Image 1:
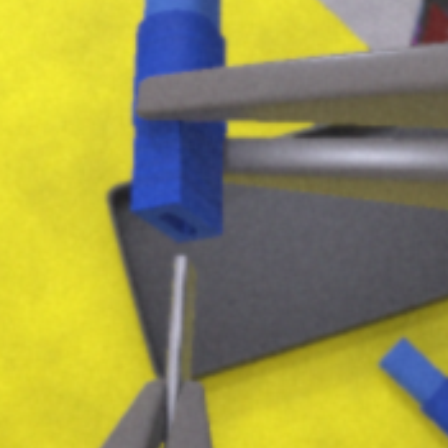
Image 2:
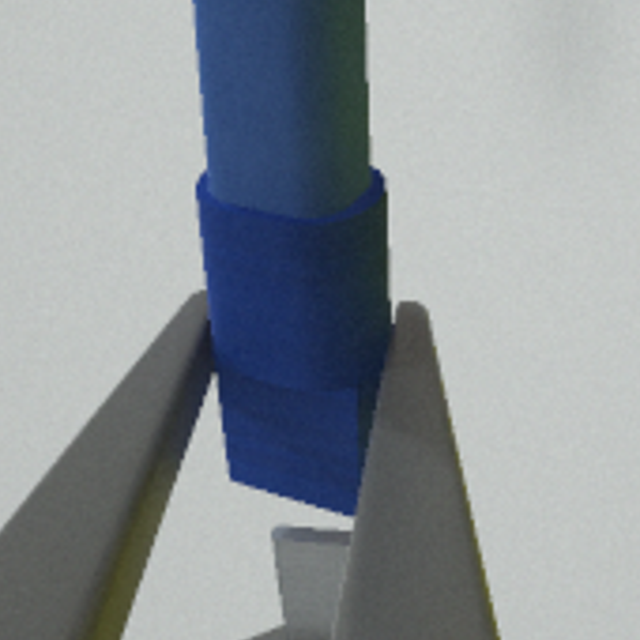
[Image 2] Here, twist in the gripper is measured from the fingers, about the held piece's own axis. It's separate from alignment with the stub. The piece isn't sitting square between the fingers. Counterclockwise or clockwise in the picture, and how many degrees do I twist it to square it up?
Counterclockwise, 18°
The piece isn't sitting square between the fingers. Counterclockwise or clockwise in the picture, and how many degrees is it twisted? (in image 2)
Clockwise, 18°
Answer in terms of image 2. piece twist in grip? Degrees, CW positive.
+18°
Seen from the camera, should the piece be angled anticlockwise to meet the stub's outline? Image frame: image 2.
Yes
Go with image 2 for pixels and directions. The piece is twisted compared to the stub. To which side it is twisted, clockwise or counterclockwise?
Clockwise
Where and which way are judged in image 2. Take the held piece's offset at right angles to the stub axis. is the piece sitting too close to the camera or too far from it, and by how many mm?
too far from the camera, 2.1 mm
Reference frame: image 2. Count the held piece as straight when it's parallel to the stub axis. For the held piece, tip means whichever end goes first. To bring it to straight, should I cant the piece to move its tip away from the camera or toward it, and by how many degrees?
Tip away from the camera, 4°
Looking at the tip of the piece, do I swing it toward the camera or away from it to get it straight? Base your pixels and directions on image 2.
Away
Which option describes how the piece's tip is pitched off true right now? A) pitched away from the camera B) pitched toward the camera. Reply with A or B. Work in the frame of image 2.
B
